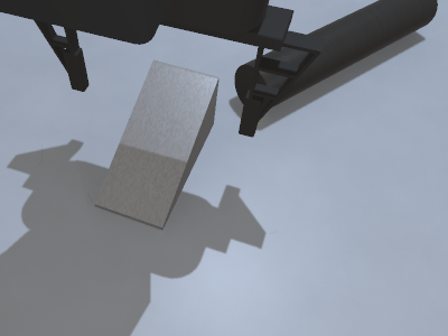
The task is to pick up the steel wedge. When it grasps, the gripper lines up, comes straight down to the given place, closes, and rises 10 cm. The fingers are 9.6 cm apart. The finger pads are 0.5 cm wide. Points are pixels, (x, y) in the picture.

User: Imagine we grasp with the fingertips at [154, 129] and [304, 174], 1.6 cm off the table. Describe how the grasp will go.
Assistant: A finger hits the steel wedge on the way in.
